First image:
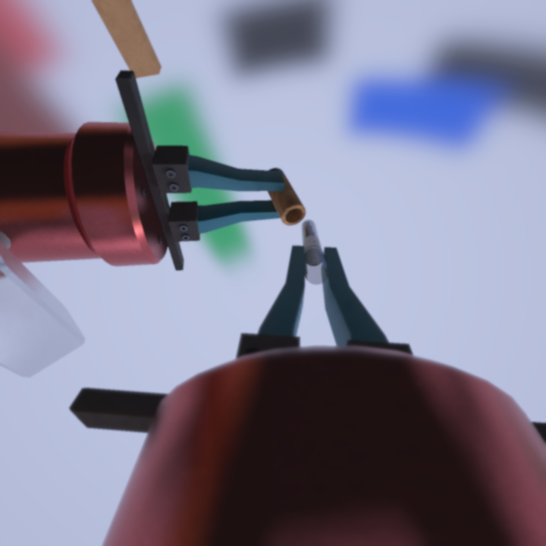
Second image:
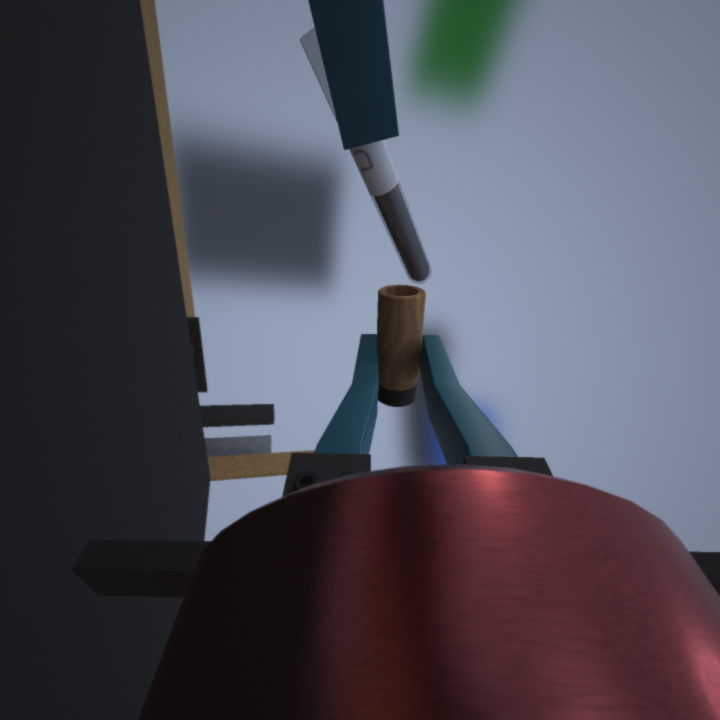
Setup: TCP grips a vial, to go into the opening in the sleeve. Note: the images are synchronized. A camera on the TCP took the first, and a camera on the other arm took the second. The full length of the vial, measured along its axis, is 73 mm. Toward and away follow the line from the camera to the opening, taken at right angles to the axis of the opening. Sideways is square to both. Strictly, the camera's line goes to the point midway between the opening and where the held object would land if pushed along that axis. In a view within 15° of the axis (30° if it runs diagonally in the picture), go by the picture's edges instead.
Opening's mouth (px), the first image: (294, 215)
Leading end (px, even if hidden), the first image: (308, 224)
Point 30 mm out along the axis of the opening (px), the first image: (313, 251)
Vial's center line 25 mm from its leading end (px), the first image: (310, 237)
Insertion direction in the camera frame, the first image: [-0.30, -0.76, 0.58]
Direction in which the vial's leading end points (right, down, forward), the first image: [0.06, -0.43, 0.90]
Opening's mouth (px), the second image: (402, 290)
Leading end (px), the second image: (423, 280)
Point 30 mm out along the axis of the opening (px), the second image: (408, 190)
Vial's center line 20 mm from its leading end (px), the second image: (403, 233)
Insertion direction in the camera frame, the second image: [-0.01, 0.89, 0.46]
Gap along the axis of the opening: 1.0 mm
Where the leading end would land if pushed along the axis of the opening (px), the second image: (422, 282)
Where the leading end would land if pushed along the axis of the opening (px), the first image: (307, 223)
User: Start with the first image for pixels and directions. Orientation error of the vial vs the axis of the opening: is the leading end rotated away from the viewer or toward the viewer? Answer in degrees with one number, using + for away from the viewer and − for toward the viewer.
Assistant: 34
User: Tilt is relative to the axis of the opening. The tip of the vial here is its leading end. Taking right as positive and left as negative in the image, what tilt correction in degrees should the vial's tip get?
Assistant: -6°
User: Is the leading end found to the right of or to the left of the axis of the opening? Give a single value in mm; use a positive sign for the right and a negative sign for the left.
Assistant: 4.8
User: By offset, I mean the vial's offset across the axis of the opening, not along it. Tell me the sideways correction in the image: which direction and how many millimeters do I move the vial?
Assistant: Left, 4.8 mm
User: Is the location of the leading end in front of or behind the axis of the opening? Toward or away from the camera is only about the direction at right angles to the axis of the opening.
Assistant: Behind
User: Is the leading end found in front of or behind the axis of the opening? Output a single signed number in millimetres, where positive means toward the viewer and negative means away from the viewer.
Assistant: -12.4
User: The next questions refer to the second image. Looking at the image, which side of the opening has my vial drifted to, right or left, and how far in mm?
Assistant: Right, 6.8 mm
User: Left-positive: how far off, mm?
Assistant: -6.8 mm
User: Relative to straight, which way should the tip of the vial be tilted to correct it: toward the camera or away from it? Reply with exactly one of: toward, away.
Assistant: toward
